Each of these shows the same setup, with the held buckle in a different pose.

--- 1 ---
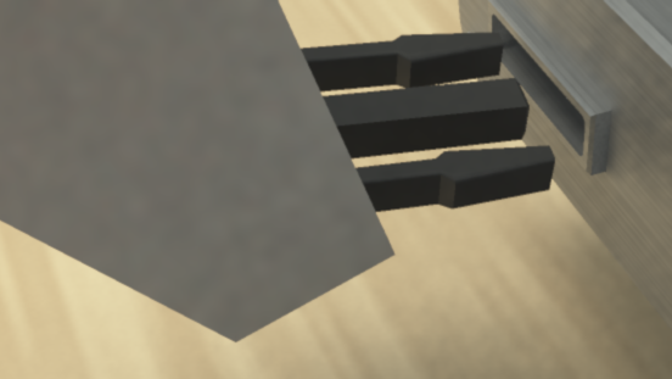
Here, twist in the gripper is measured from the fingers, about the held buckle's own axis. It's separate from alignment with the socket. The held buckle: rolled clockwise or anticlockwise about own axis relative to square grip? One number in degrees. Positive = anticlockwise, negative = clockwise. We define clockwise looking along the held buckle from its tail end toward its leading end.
1

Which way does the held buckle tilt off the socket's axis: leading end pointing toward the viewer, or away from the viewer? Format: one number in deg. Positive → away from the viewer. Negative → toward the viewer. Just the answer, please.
-4

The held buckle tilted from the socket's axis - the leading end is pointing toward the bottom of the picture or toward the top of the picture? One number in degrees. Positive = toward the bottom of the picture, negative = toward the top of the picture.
8

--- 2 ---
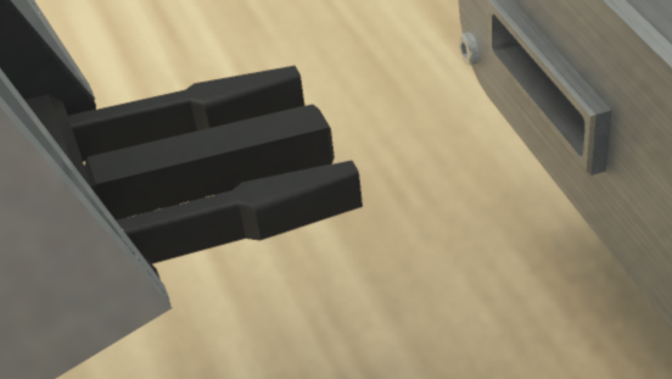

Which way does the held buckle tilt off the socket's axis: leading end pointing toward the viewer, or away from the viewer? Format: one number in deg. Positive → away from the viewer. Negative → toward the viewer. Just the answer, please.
0

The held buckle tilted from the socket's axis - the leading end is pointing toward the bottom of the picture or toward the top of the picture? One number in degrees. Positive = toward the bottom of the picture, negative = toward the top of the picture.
0
